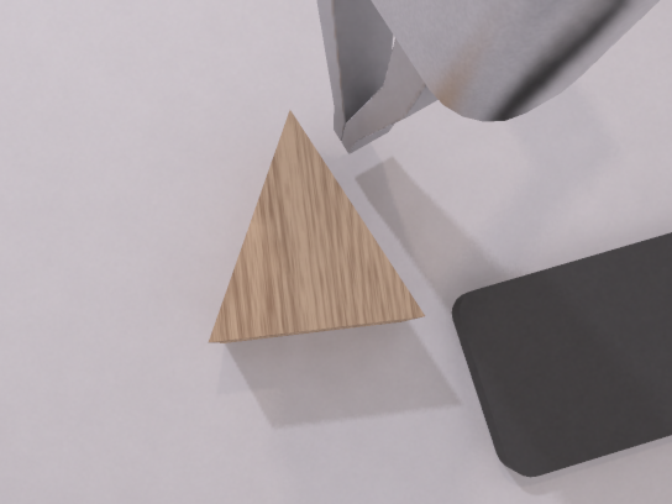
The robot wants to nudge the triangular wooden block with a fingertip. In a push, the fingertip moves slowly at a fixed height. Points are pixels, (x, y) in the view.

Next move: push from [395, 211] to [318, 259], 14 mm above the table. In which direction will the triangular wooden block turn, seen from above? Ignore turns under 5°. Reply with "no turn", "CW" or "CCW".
no turn
